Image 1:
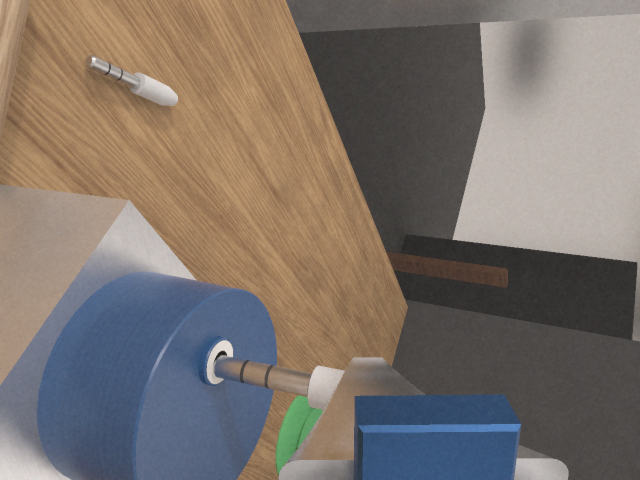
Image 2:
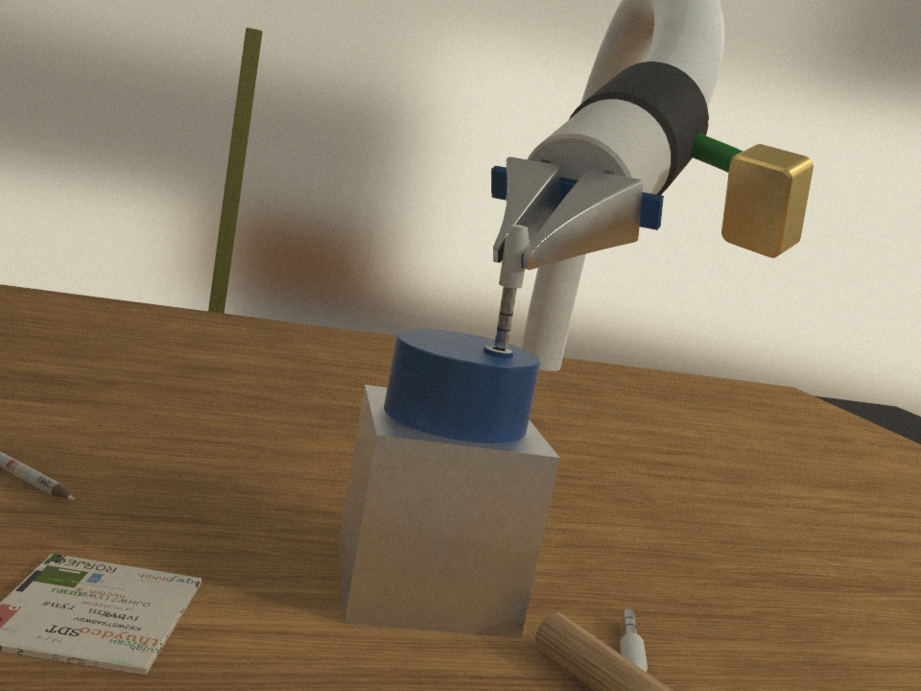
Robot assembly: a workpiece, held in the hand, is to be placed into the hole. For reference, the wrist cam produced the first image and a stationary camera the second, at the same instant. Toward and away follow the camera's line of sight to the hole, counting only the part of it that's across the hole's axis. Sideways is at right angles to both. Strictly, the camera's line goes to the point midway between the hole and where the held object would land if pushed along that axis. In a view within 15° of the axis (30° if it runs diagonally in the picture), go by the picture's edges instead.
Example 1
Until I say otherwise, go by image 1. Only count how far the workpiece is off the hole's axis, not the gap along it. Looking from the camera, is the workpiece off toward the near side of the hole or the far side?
Near side

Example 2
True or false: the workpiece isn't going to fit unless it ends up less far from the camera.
False

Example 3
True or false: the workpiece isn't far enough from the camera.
True

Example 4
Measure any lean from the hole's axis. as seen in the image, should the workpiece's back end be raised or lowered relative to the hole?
it should be lowered.

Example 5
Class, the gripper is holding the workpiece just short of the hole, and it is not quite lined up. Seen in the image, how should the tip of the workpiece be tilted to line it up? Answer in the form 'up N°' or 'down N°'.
up 3°

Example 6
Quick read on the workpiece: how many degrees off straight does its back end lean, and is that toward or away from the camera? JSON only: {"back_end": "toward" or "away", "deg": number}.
{"back_end": "away", "deg": 4}

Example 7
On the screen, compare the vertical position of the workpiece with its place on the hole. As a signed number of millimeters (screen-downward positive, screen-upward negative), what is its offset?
+1.2 mm
